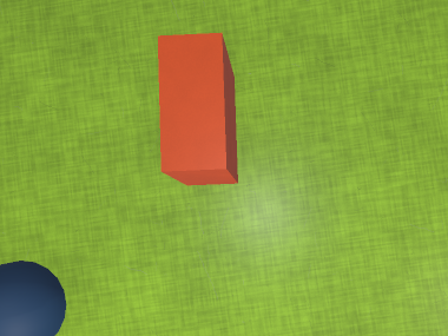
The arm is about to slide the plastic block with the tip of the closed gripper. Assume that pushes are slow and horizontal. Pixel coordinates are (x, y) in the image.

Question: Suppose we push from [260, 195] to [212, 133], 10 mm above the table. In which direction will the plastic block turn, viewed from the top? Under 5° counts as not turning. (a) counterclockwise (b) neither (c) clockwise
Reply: c
